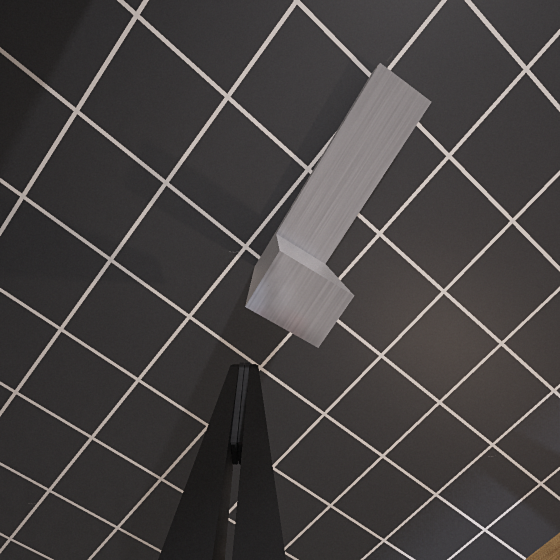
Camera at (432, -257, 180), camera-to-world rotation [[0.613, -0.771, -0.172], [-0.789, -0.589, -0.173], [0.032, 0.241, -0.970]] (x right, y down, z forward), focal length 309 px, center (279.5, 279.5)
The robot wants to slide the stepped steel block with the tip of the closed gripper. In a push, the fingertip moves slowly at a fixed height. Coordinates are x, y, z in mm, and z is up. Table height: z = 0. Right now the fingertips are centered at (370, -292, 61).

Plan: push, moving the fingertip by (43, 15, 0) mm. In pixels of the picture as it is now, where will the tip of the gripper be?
(279, 274)

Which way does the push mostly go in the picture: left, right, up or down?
up

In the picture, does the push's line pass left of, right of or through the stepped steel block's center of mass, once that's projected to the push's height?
Left of it

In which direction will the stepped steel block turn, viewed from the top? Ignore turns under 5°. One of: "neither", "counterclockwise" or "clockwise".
clockwise
